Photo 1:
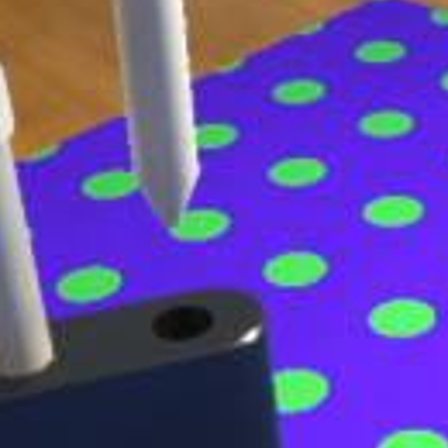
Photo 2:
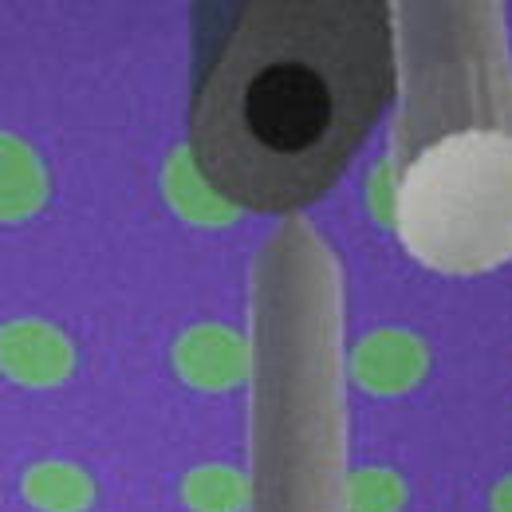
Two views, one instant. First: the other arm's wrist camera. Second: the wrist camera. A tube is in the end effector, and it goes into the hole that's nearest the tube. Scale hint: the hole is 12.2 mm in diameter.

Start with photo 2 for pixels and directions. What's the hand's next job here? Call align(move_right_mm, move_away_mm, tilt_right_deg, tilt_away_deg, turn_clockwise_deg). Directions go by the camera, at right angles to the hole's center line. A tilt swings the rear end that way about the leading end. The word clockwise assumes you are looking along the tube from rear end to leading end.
align(-0.4, -1.2, 1, -2, 0)
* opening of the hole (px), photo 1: (183, 322)
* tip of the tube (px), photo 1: (171, 224)
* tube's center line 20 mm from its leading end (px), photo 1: (161, 129)
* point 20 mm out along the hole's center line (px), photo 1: (169, 235)
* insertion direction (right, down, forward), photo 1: [0.03, 0.86, 0.52]
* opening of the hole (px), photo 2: (287, 108)
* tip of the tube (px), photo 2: (294, 221)
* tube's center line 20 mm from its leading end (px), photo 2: (296, 334)
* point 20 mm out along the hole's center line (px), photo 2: (291, 204)
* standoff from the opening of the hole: 21.6 mm
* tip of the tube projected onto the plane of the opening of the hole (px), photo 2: (291, 116)
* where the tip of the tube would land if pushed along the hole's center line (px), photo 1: (185, 319)
